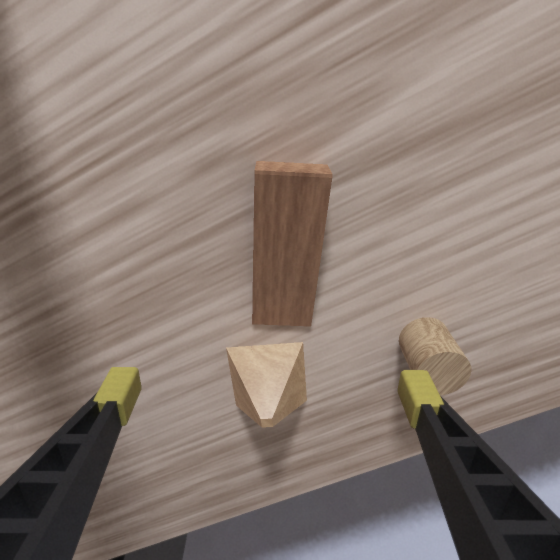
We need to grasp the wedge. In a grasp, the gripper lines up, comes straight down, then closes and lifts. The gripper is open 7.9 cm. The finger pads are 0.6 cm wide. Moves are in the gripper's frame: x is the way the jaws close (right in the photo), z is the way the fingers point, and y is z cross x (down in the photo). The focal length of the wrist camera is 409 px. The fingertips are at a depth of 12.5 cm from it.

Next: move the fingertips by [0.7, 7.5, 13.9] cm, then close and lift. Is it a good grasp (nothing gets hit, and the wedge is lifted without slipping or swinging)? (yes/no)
no

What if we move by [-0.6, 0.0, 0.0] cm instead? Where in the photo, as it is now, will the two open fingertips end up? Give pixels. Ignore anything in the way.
[121, 378] and [379, 380]

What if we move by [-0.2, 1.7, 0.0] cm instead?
[143, 419] and [385, 422]

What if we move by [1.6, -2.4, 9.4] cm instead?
[225, 210] and [387, 213]

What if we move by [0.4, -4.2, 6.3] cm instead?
[184, 187] and [383, 191]
